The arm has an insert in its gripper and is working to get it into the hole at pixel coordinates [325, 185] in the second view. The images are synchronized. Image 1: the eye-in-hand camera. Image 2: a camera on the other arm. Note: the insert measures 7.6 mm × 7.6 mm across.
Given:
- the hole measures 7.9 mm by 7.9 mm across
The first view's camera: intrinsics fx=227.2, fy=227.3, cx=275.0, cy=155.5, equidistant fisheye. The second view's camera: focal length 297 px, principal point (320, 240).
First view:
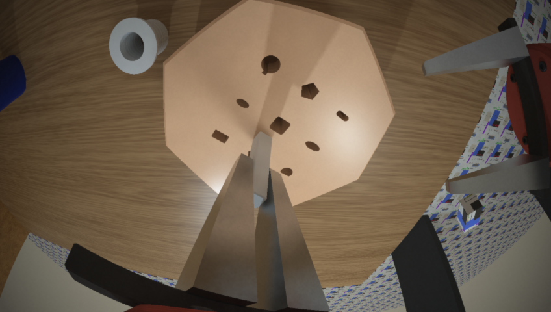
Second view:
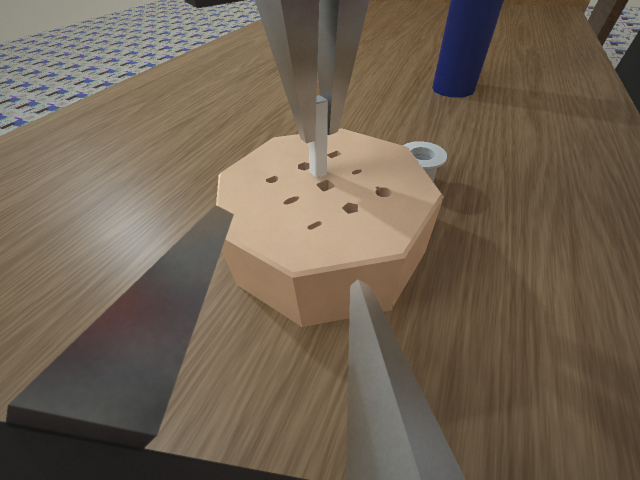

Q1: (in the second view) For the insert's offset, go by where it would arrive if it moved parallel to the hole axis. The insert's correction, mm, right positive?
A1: 3.7 mm
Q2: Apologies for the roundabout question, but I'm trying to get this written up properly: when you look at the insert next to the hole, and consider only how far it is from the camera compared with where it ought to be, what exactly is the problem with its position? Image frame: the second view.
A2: It's too far from the camera
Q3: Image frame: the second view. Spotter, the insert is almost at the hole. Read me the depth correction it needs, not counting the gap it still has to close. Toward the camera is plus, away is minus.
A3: +10.9 mm
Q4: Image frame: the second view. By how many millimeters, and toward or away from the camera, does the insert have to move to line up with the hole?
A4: 10.9 mm toward the camera.
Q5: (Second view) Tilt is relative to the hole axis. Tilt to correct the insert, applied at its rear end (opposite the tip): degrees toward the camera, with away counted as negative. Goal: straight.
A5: 2°
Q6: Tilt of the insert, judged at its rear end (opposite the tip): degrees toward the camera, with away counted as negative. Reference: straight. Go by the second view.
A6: -2°
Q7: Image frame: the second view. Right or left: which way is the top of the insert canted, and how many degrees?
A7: Right, 2 degrees
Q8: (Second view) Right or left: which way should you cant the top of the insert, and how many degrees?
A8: Left, 2 degrees
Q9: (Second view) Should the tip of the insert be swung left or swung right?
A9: It should be swung right.
